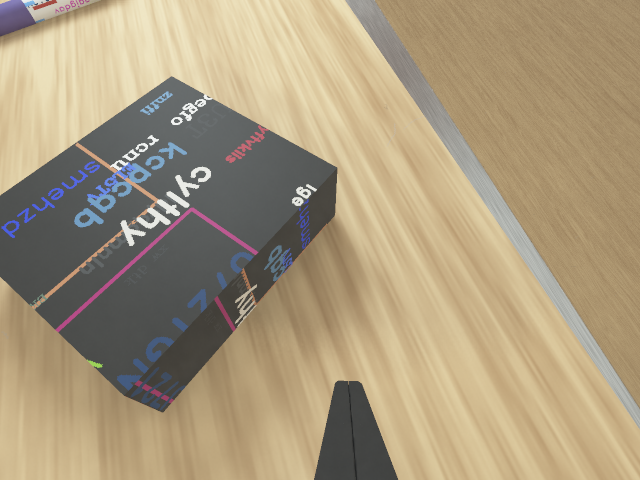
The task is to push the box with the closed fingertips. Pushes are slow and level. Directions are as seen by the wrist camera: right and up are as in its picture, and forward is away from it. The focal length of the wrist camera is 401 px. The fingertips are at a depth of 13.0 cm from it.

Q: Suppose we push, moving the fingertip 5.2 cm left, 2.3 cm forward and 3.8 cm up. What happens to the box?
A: It slides along with almost no turn.
